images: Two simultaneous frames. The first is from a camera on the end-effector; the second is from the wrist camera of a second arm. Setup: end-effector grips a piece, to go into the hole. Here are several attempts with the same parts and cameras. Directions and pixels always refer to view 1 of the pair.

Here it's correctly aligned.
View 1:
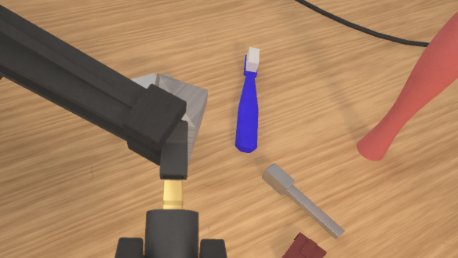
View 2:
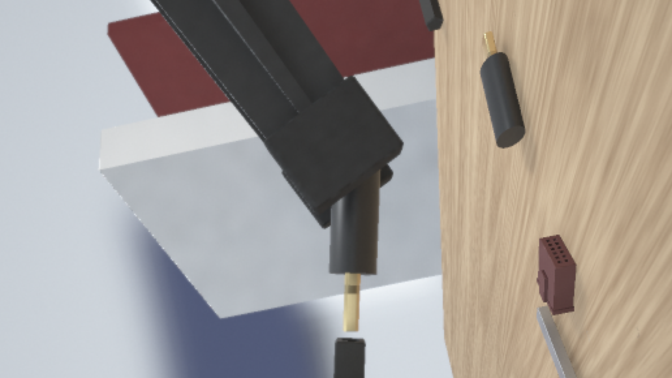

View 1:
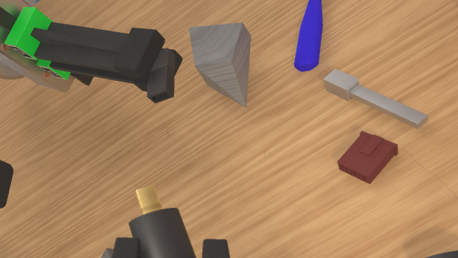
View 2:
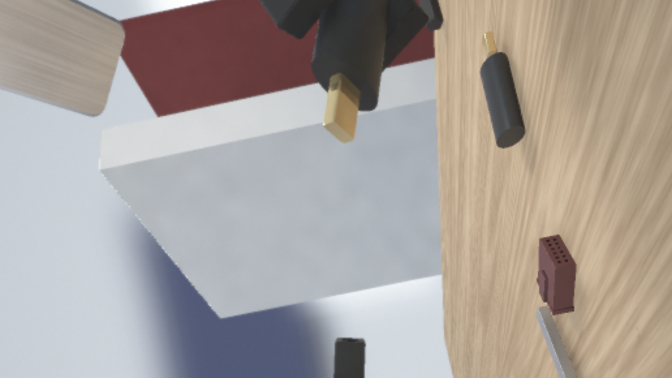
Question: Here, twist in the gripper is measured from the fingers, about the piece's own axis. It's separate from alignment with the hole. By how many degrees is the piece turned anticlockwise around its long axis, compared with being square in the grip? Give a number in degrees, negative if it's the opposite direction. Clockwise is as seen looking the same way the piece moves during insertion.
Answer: -4
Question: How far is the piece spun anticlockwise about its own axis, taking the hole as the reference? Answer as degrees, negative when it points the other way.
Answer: -39
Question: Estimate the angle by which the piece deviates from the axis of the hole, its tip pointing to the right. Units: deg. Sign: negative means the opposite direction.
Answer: -19
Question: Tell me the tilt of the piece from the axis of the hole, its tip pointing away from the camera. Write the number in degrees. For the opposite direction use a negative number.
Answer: 9
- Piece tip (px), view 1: [145, 189]
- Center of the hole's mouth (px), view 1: [160, 97]
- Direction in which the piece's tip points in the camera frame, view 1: [-0.33, -0.83, 0.45]

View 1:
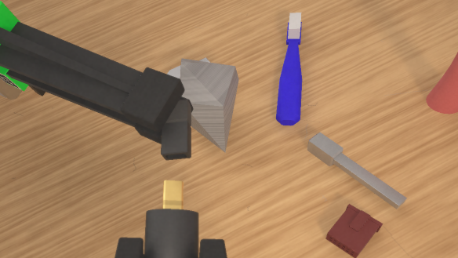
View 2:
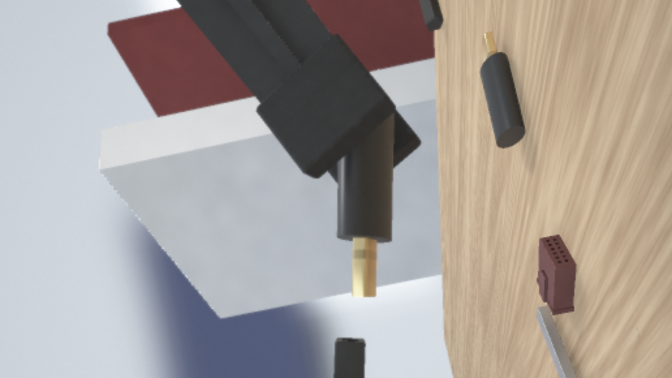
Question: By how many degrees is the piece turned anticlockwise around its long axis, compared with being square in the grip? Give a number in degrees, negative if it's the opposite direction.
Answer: -4
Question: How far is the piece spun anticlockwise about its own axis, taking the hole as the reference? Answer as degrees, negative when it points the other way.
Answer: -20
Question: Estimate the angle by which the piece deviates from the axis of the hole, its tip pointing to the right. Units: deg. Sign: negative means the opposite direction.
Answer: 0
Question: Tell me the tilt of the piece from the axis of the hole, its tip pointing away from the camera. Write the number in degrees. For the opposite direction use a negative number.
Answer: 1
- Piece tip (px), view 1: [173, 181]
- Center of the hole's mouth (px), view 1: [176, 156]
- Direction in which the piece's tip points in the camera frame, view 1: [0.01, -0.93, 0.37]

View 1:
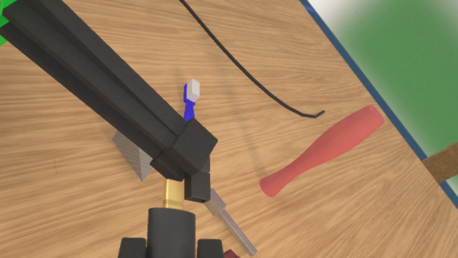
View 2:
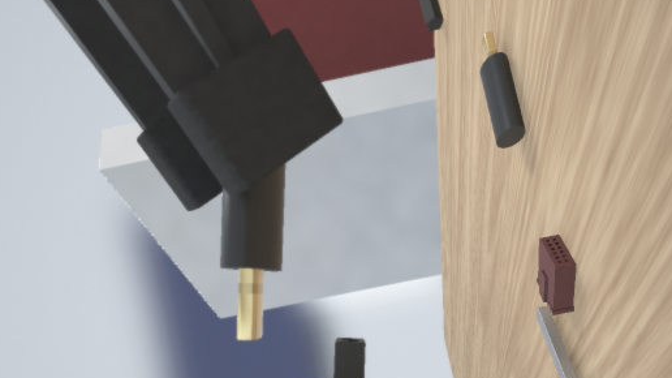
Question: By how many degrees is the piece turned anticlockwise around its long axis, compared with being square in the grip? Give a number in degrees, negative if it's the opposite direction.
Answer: -30
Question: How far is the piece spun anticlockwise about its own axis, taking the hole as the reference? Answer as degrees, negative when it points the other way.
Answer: -1
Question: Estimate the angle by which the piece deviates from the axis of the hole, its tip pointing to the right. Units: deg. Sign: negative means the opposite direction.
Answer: 0
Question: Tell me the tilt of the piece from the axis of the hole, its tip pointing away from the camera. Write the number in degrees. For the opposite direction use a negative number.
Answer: 0
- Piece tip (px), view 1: [173, 181]
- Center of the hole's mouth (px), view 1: [197, 200]
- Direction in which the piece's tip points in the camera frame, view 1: [0.01, -0.93, 0.37]

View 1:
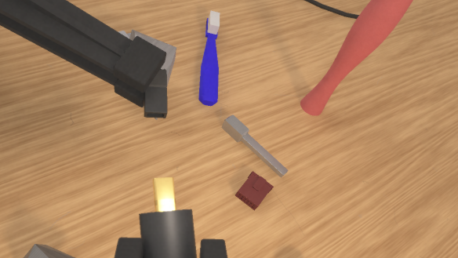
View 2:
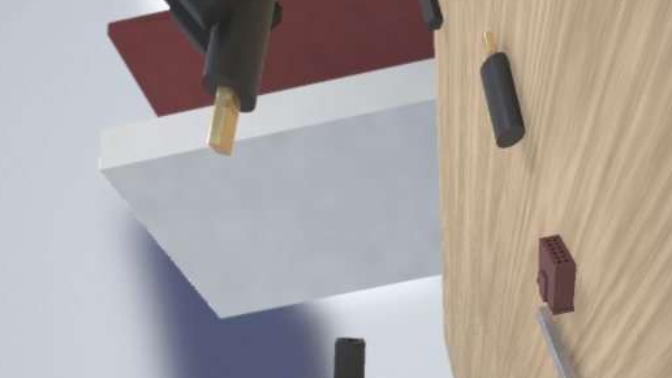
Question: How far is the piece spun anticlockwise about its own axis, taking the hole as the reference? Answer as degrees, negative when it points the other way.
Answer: -6
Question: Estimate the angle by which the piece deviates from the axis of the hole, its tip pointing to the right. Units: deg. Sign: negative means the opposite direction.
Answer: -4
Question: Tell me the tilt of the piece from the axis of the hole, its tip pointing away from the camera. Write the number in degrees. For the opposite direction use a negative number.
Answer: -8
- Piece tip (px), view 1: [162, 178]
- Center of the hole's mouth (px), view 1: [155, 115]
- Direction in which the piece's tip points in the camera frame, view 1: [-0.10, -0.98, 0.14]

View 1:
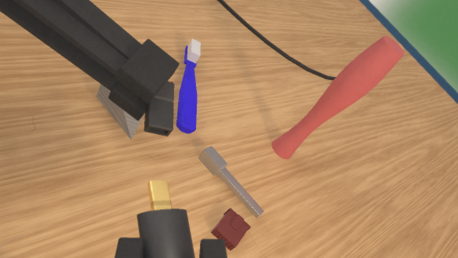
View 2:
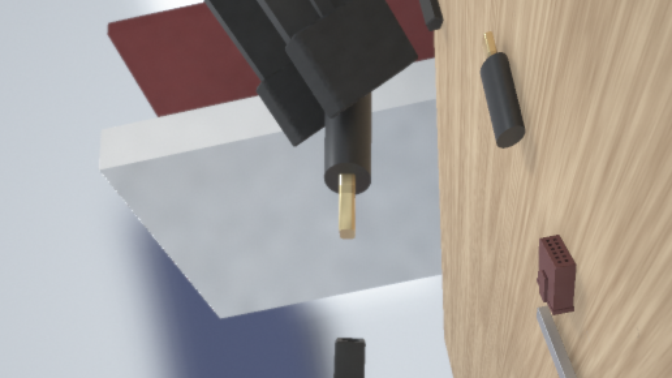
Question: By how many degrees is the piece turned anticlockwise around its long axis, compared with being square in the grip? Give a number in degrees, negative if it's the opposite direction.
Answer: -23
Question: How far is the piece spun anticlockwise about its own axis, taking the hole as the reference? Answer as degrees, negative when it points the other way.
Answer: -2
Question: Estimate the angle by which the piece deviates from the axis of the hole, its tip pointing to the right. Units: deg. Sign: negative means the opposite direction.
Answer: -11
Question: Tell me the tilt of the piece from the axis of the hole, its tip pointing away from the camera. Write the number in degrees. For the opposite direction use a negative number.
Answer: -2
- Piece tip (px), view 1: [157, 181]
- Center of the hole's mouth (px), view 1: [158, 131]
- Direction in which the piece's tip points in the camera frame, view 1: [-0.18, -0.93, 0.32]
